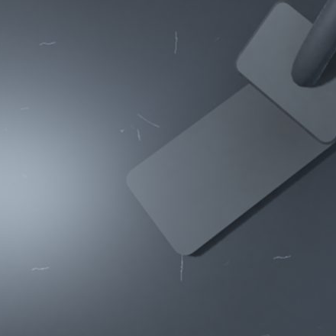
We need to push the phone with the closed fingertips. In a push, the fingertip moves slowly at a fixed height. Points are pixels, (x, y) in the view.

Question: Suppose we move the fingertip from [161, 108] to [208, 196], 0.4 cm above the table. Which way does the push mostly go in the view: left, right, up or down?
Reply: down

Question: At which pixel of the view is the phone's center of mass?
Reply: [237, 154]

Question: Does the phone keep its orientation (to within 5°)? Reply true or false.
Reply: false
